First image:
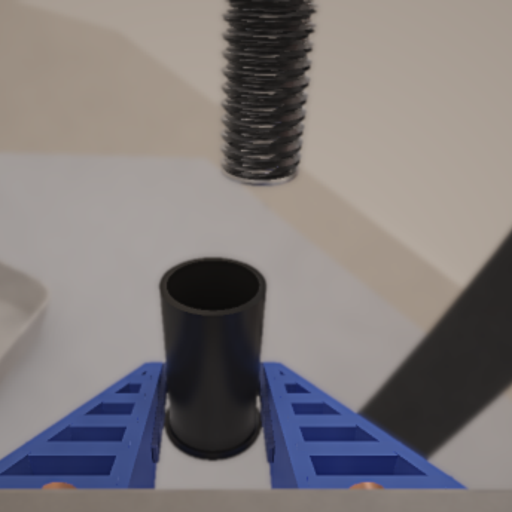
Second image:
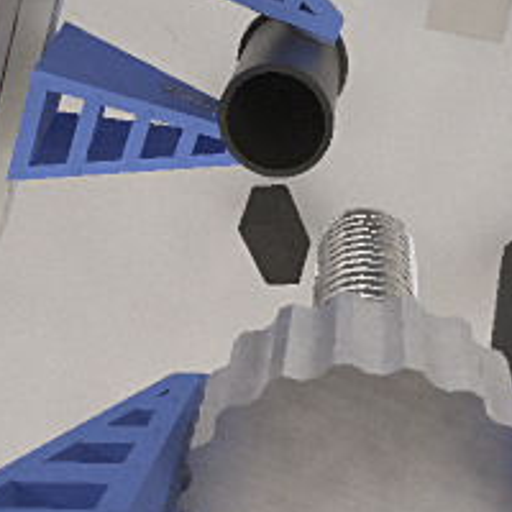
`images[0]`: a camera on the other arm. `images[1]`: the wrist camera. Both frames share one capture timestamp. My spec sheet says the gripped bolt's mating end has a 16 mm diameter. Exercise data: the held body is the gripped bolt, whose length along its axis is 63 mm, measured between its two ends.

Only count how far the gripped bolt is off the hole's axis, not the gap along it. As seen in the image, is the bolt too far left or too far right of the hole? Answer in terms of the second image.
Too far right
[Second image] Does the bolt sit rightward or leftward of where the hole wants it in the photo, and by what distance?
Rightward, 17.7 mm
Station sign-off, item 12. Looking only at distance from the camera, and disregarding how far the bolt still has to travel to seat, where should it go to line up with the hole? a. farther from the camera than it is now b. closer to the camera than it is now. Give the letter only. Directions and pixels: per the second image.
b
